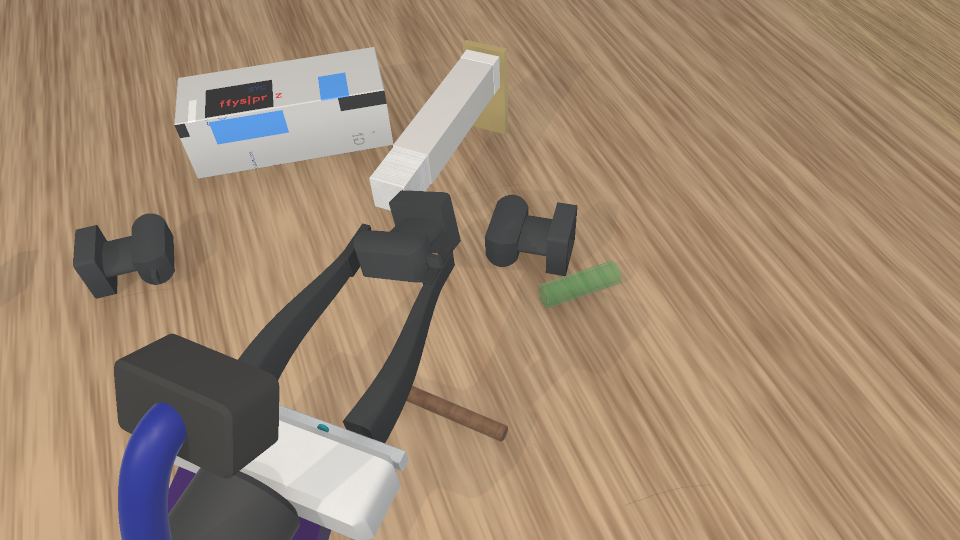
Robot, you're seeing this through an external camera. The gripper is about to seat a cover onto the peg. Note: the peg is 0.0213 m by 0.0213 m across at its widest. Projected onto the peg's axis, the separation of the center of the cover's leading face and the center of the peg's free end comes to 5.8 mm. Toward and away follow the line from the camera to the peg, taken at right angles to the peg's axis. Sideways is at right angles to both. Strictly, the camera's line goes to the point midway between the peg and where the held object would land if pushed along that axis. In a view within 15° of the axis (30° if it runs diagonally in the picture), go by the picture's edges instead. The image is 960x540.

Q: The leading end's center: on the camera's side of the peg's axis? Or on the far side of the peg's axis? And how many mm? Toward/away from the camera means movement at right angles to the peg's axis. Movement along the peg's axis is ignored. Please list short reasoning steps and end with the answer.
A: Leading end at (430, 216), peg at (389, 197)
Gap along the axis ≈ 5.8 mm
Pushed straight on, it lands at (435, 209)
Its miss has a component of 16.9 px towards the camera
Scale that way ≈ 1.1 px/mm
Offset = 16.9 / 1.1 = 15.4 mm
Answer: camera's side, 15.4 mm
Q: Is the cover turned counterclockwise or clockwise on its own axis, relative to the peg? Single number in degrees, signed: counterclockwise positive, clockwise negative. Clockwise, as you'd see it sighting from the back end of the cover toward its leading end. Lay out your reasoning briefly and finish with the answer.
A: Across its leading end, its midline runs from (423, 190) to (436, 240)
Matched to the peg, that would run from (430, 192) to (430, 239)
So it's rolled about 14° counterclockwise
Answer: 14
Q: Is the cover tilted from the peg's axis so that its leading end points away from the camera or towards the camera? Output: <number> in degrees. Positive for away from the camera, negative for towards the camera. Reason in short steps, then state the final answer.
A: If it were straight, the cover would be seen about 53° from end-on
It's seen about 44° from end-on
Its back end leans 53 - 44 = 9° towards the camera, so its leading end points away from the camera
Answer: 9
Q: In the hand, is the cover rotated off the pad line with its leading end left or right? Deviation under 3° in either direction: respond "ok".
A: ok
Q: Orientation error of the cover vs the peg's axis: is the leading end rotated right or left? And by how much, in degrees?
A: right, 6°
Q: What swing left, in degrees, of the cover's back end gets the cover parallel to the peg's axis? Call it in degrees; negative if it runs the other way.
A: -6
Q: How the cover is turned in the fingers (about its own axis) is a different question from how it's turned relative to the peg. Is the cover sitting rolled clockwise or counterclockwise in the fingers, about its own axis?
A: counterclockwise
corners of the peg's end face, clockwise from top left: (369, 178), (403, 188), (408, 216), (375, 206)
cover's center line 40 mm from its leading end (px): (393, 257)
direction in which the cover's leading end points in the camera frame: [0.41, -0.56, 0.72]
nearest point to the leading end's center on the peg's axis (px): (383, 204)
